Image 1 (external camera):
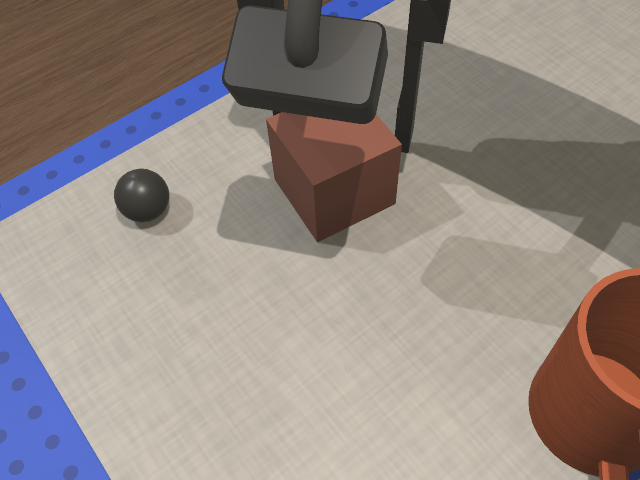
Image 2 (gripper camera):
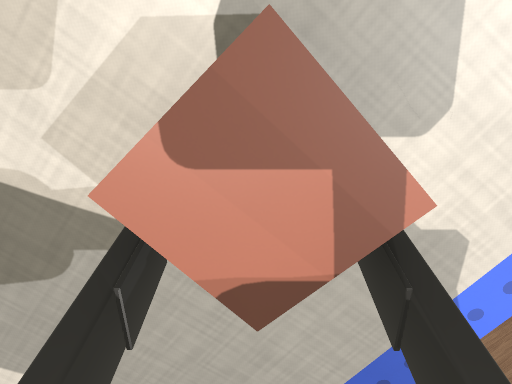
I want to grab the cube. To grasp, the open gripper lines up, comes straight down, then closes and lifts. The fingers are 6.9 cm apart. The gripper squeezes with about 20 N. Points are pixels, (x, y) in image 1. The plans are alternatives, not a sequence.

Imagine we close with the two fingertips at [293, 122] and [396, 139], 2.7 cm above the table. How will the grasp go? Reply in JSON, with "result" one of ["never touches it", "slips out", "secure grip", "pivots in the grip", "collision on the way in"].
{"result": "slips out"}

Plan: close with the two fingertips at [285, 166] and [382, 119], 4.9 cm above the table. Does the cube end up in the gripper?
Yes

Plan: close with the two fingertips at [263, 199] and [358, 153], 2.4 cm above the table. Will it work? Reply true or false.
false
